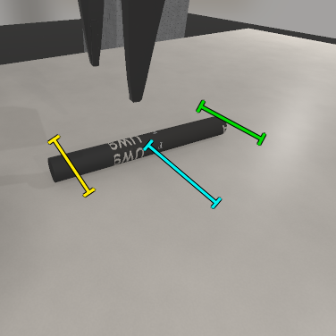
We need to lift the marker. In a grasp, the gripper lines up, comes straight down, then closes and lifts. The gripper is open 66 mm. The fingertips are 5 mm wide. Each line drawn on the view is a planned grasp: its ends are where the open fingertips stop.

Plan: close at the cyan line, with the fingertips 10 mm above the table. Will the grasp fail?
Yes
